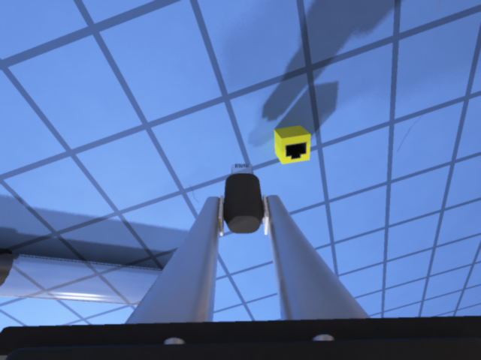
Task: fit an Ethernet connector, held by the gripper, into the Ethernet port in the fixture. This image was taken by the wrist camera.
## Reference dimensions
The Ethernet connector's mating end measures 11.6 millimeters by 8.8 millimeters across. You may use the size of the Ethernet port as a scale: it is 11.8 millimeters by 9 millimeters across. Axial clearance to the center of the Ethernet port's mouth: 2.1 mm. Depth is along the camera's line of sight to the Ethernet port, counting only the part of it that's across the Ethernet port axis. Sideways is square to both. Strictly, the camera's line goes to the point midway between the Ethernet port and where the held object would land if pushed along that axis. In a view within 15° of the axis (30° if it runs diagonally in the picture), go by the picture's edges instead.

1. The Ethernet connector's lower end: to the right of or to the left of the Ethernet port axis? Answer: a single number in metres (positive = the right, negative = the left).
-0.0328

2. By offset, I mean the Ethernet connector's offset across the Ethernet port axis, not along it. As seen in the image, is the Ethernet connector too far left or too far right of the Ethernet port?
Too far left
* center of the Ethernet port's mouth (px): (296, 149)
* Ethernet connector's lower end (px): (241, 168)
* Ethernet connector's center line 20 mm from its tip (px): (242, 189)
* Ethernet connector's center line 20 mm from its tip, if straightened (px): (246, 186)
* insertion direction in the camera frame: [-0.11, -0.49, 0.86]

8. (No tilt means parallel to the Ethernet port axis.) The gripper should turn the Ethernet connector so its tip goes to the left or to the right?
So the tip goes to the left.

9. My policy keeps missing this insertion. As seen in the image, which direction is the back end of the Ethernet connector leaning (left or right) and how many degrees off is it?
Left, 8 degrees
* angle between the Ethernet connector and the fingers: 0 deg
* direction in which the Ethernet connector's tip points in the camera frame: [-0.01, -0.60, 0.80]

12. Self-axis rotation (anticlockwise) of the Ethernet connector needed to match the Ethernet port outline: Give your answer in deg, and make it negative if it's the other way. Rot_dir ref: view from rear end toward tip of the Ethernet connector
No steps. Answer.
6

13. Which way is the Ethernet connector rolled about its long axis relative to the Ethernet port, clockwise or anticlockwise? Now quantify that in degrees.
6 deg clockwise
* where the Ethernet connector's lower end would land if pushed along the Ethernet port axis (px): (241, 166)

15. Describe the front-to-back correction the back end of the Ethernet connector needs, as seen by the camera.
Leaning toward the camera
